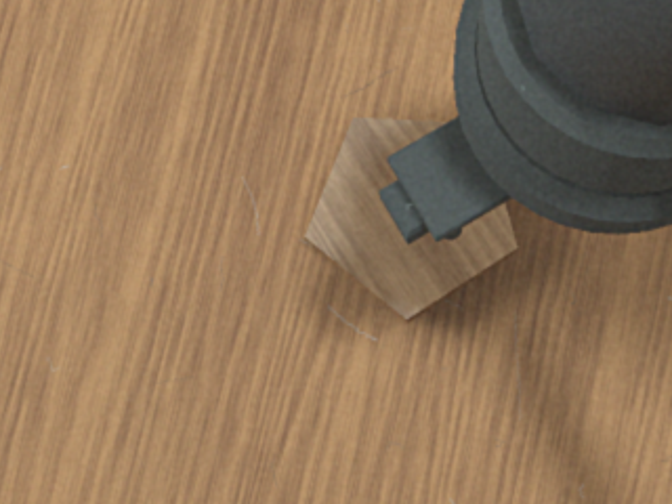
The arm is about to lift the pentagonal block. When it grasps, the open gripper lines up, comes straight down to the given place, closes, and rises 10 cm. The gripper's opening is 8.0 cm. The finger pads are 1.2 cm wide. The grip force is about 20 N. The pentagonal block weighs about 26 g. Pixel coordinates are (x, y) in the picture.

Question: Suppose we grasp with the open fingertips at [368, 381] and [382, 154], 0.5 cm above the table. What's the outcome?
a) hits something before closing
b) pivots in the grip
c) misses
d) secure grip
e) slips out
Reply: a
